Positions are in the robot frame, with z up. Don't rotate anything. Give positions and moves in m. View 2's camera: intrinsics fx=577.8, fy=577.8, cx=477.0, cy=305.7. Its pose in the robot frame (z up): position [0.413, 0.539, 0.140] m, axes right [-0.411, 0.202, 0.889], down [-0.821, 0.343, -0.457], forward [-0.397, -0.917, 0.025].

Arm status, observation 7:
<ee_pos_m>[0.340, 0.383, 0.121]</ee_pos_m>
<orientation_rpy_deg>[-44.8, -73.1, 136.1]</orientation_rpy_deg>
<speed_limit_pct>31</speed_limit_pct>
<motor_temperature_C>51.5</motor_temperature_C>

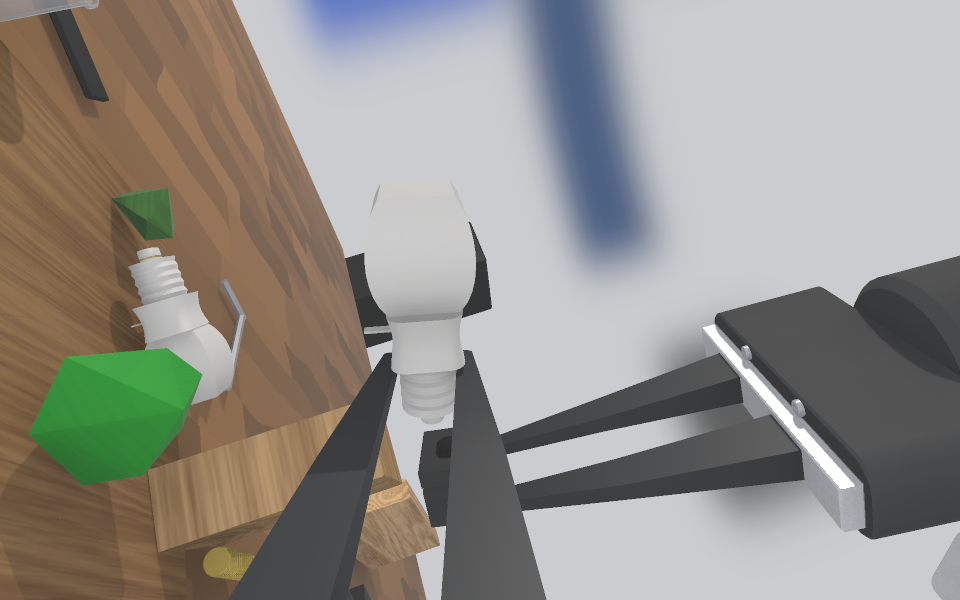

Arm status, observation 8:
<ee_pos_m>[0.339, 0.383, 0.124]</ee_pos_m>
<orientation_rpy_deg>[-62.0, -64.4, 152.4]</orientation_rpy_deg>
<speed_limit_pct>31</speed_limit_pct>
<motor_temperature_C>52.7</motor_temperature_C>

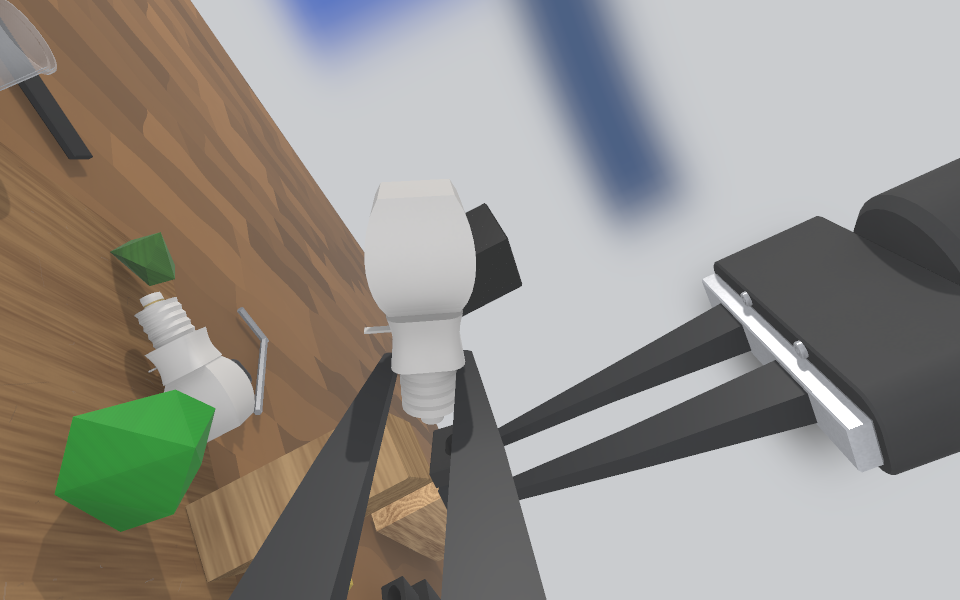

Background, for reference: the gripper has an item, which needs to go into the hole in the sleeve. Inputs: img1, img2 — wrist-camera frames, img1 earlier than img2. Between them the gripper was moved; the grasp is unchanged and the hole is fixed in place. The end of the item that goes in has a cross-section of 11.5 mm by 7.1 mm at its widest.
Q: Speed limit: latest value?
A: 31%

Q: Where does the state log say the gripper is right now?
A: [0.339, 0.383, 0.124]

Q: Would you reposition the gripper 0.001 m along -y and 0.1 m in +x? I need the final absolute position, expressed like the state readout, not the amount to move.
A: [0.439, 0.382, 0.124]

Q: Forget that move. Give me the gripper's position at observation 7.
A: [0.340, 0.383, 0.121]
